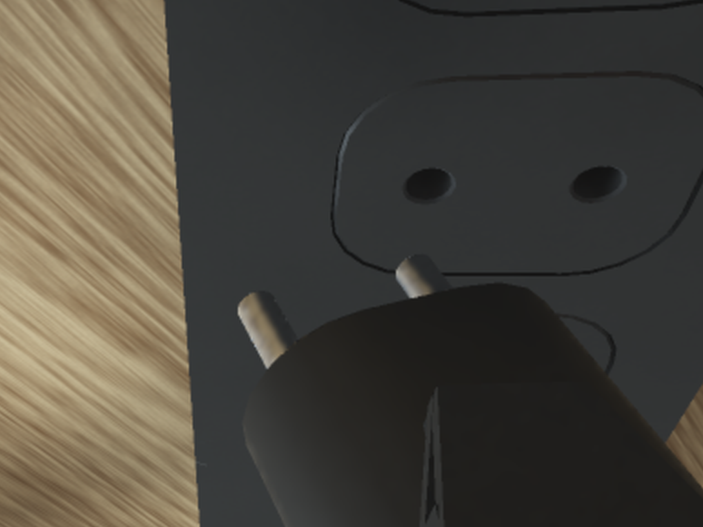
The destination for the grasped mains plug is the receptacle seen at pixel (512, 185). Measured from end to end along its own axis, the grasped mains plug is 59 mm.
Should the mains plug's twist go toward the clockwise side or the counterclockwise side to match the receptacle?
counterclockwise

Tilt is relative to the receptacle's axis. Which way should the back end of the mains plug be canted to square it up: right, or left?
It should be canted left.

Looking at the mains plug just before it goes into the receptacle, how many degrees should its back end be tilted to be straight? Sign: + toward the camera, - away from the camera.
-2.6°

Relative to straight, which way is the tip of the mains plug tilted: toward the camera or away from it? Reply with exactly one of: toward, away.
away

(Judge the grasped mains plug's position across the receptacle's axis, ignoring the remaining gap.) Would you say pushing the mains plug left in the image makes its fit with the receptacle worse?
Yes

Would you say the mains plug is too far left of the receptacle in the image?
Yes

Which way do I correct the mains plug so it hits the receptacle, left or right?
right
